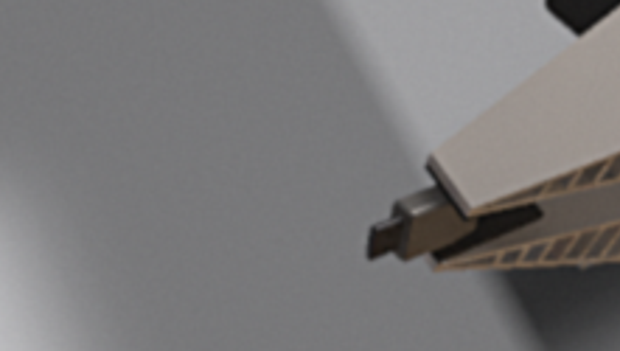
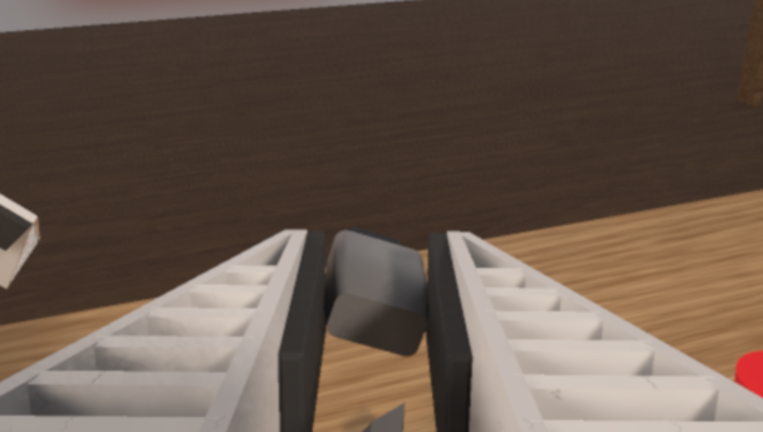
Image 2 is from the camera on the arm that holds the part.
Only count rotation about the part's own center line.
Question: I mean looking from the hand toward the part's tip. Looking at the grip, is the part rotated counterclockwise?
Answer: No
